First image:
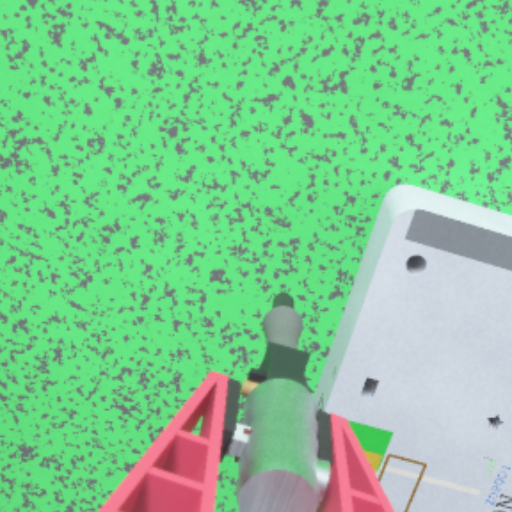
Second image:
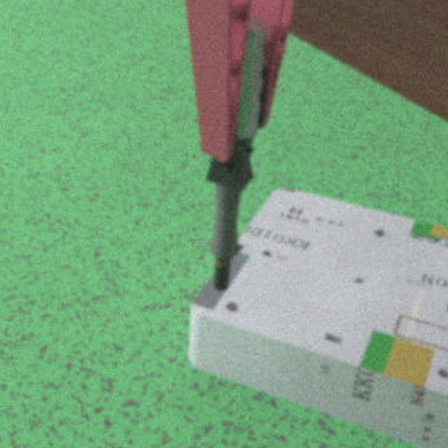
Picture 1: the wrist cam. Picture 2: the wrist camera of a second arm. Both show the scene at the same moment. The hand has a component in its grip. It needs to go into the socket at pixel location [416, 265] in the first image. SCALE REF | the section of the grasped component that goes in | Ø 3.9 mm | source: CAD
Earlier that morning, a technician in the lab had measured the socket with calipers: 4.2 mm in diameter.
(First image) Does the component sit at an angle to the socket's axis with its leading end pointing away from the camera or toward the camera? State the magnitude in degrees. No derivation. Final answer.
0°
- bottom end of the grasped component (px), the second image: (221, 286)
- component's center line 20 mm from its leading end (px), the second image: (226, 215)
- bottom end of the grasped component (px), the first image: (283, 302)
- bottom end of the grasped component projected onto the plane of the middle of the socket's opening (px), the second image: (215, 372)
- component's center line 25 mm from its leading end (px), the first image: (281, 360)
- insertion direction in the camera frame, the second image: [-0.03, 0.91, 0.42]
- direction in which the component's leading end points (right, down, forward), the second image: [-0.04, 0.90, 0.43]
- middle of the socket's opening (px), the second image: (233, 306)
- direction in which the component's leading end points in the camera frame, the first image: [0.01, -0.45, 0.89]
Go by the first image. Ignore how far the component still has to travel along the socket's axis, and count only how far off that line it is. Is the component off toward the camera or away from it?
toward
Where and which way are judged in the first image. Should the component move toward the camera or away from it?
away
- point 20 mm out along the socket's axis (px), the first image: (428, 299)
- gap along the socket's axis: 26.7 mm
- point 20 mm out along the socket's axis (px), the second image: (237, 247)
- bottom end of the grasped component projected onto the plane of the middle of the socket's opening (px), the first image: (283, 255)
